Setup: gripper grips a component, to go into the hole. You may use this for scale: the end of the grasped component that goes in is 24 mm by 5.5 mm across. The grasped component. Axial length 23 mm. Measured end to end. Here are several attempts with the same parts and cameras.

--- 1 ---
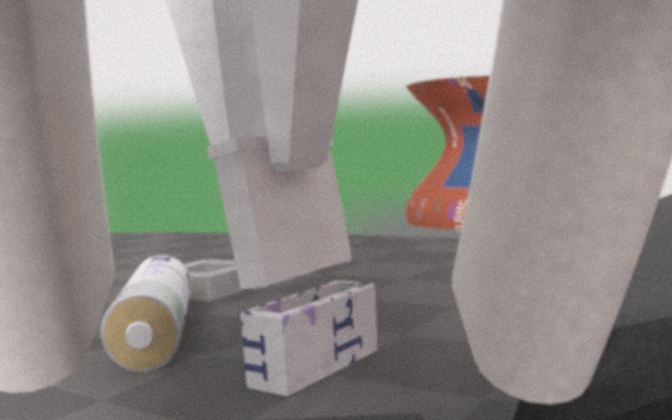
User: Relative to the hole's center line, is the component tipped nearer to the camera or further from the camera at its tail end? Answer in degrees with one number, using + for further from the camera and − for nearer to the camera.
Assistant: 5.3
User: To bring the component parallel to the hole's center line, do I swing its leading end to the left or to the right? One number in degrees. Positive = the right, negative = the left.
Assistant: -8.1
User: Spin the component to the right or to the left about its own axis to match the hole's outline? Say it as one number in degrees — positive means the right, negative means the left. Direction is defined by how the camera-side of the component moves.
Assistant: -0.7
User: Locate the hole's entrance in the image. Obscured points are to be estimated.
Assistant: (312, 296)
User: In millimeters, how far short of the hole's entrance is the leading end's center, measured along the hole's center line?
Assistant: 3.5 mm

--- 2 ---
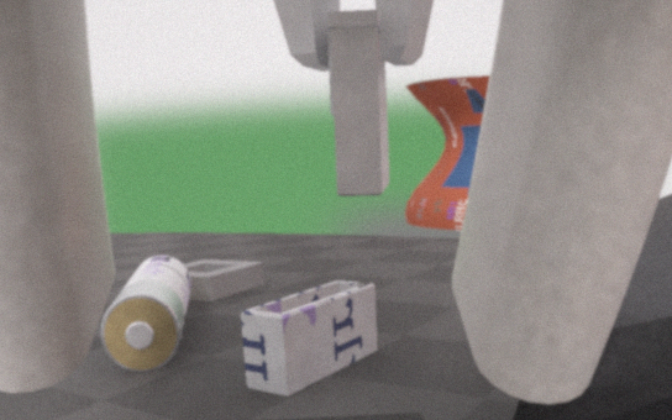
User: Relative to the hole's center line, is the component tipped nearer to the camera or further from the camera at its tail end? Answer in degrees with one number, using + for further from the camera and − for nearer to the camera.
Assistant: -0.8
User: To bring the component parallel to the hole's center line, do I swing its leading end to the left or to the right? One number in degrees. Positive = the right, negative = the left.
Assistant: 0.7
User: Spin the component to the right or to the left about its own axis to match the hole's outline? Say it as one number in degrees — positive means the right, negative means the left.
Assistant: -27.1
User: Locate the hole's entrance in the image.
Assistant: (312, 296)
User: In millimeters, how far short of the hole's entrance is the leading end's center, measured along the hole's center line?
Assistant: 17.9 mm

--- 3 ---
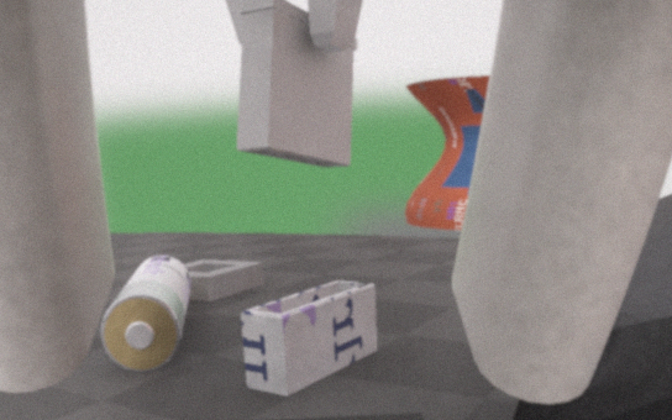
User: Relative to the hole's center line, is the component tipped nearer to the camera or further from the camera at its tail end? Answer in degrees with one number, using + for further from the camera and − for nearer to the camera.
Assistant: 6.6
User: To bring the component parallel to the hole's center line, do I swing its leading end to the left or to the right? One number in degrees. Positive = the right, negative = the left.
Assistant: 5.1
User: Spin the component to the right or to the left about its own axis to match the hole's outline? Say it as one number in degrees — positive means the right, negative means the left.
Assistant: -4.2
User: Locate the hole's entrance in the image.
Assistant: (312, 296)
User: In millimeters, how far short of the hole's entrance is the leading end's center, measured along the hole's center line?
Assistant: 22.7 mm

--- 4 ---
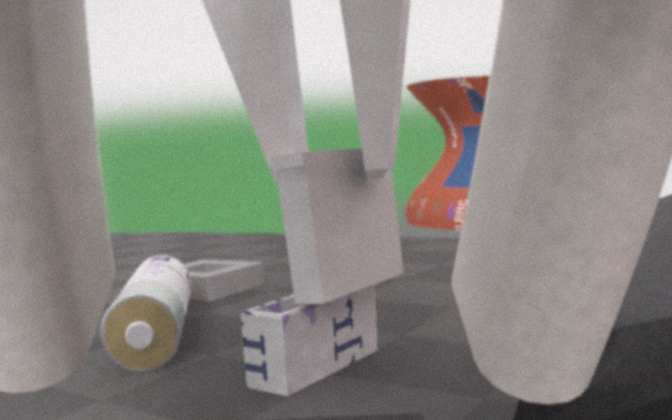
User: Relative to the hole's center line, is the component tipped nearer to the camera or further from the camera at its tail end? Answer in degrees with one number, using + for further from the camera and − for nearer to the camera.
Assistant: 2.0
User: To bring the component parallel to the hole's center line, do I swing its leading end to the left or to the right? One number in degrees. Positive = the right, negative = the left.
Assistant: -4.7
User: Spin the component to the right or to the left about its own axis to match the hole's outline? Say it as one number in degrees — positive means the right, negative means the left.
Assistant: 1.7
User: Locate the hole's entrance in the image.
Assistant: (312, 296)
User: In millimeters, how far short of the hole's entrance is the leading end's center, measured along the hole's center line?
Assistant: 0.9 mm

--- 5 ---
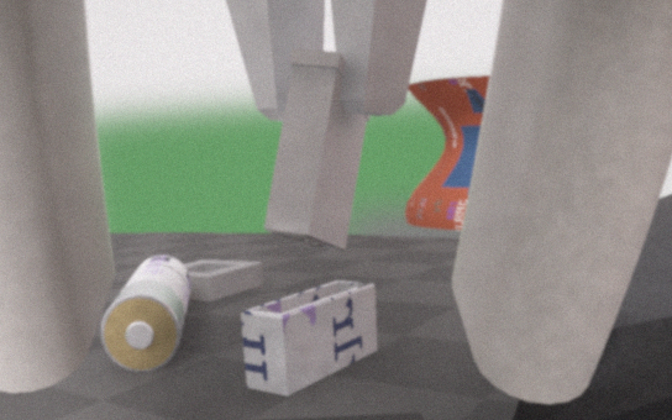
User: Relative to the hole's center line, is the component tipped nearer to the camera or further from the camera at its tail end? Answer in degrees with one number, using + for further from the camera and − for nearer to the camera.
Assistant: 9.7
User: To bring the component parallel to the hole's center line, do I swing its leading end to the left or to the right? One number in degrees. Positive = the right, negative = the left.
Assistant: 12.8
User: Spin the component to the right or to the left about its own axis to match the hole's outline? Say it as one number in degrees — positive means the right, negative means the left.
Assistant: -21.9
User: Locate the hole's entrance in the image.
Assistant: (312, 296)
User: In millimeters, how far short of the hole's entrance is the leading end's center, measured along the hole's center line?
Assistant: 11.3 mm

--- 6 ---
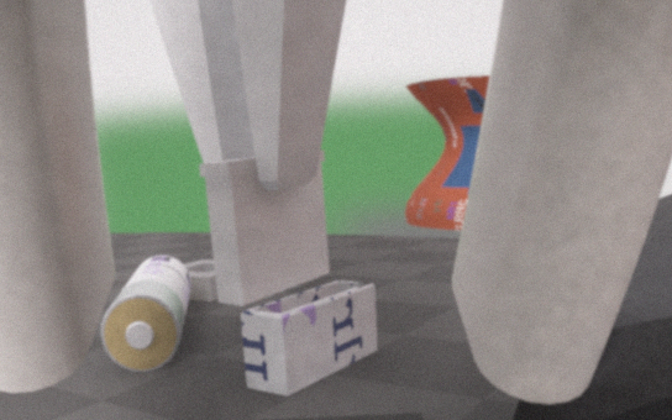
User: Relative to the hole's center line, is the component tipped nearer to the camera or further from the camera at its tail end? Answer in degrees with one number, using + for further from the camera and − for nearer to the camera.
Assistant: -2.0
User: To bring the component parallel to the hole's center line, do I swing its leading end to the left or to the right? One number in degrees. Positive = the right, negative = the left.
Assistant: -1.4
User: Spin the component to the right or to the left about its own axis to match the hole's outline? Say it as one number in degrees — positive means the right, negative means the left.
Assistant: 0.0
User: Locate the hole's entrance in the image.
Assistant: (312, 296)
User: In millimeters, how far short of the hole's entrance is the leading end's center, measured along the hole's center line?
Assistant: 0.7 mm
